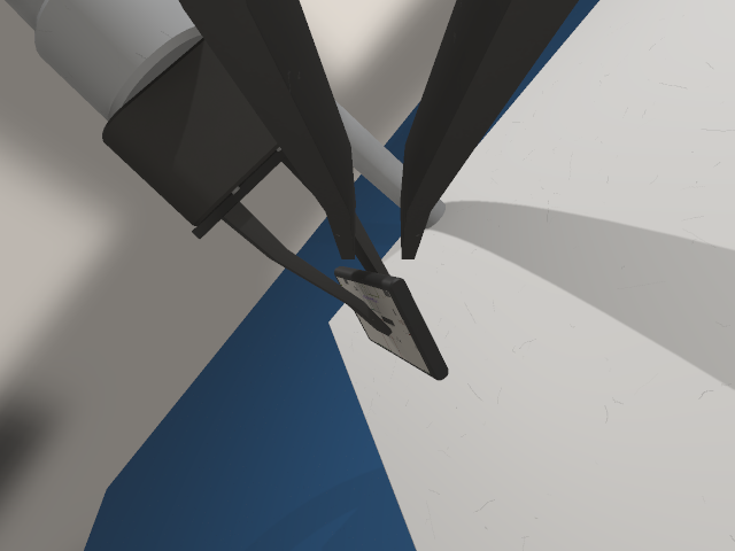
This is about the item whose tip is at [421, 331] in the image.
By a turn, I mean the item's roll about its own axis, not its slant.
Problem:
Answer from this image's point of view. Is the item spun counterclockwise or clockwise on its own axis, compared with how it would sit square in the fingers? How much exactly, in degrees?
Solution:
clockwise, 16 degrees
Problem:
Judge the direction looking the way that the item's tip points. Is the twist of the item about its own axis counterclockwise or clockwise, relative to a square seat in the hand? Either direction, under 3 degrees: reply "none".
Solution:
counterclockwise
